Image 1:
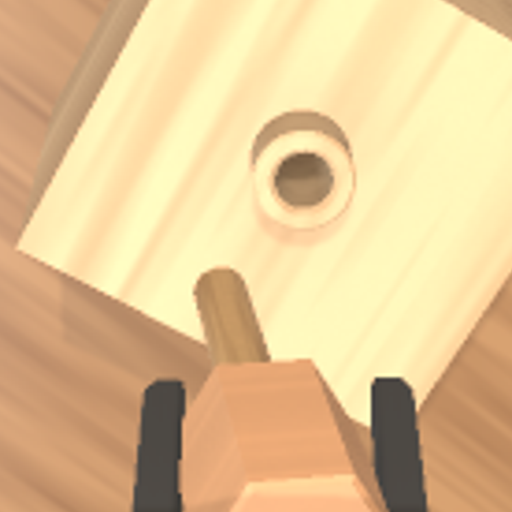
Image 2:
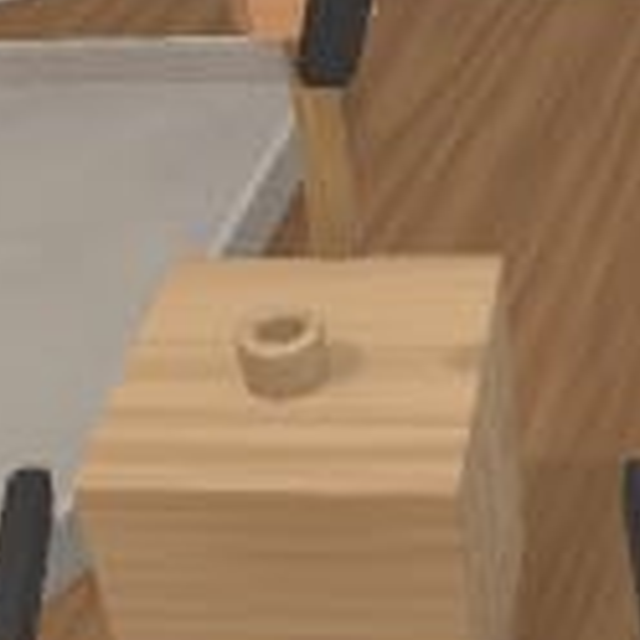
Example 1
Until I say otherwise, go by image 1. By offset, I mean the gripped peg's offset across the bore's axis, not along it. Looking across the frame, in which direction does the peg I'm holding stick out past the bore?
To the left.

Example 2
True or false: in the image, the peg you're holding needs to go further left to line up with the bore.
False

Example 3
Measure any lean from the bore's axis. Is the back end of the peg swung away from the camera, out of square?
Yes

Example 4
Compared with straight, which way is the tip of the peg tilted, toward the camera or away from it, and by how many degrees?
Toward the camera, 3°

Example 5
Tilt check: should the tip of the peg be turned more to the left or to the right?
right

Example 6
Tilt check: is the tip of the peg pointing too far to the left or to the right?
left

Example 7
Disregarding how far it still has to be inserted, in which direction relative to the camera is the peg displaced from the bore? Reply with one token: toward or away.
away

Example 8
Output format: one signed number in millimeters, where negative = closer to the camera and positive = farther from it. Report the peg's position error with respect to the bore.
5
